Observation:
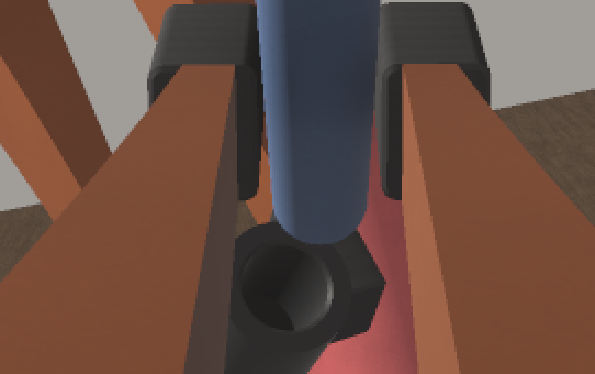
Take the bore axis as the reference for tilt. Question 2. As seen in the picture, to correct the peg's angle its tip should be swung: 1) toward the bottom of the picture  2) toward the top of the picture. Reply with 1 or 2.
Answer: 1

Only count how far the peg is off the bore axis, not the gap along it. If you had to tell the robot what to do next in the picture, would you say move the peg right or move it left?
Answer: I'd say move it right.

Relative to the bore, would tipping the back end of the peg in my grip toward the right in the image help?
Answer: Yes

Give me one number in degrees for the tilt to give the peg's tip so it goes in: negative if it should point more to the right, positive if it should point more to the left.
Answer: +15°
